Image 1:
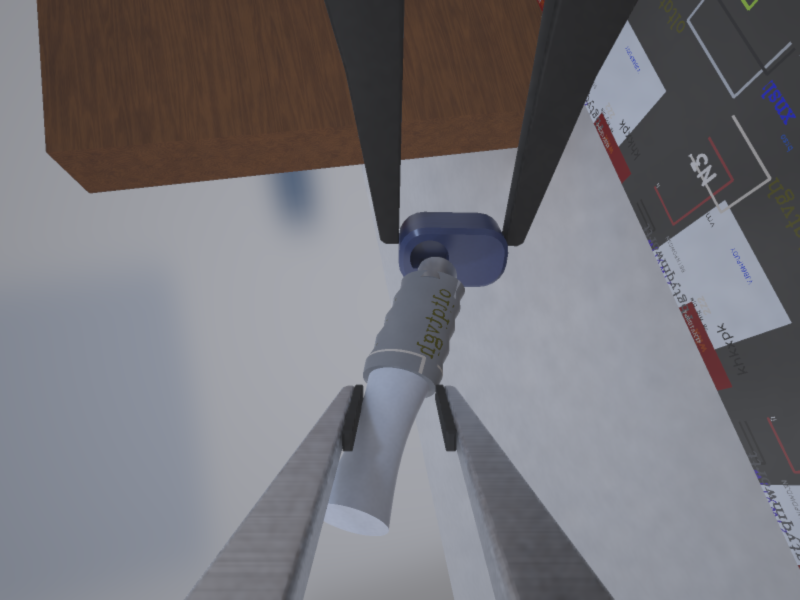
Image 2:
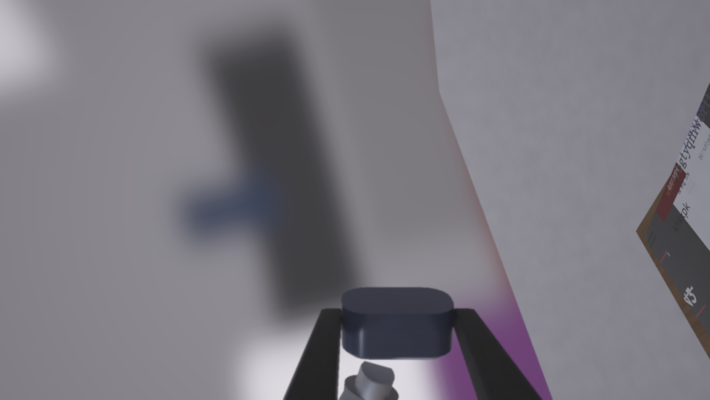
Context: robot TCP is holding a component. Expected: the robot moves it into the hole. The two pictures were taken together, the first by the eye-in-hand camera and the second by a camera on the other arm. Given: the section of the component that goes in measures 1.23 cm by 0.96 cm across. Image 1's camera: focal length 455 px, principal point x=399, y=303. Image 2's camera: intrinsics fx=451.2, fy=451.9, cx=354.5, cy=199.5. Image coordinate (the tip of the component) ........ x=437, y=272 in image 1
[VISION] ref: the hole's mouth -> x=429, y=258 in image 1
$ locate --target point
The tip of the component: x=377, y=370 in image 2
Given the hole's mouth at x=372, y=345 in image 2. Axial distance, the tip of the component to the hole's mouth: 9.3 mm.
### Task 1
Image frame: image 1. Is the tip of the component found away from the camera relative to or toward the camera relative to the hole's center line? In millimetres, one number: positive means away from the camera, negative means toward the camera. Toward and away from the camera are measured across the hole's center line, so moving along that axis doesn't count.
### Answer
1
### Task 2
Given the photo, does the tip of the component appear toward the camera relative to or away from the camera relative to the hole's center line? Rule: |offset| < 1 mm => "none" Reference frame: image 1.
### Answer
none
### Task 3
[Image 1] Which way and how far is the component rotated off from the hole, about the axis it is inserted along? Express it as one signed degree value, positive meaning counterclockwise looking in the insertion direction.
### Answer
+3°
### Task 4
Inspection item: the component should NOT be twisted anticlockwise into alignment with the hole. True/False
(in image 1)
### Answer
True
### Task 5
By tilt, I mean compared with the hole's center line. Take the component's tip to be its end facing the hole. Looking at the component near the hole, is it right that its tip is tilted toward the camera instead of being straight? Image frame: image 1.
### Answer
Yes
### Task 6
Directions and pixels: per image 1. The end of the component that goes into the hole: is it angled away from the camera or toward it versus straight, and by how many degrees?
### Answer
Toward the camera, 5°
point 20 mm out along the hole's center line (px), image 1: x=433, y=288
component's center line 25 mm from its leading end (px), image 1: x=419, y=324
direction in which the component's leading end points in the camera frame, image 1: [0.26, -0.61, 0.75]
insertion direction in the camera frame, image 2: [0.00, -0.98, -0.19]
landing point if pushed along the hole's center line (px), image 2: x=378, y=345
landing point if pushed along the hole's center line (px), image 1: x=435, y=259
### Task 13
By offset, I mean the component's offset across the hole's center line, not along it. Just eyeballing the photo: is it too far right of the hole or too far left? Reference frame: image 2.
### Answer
It's too far right.
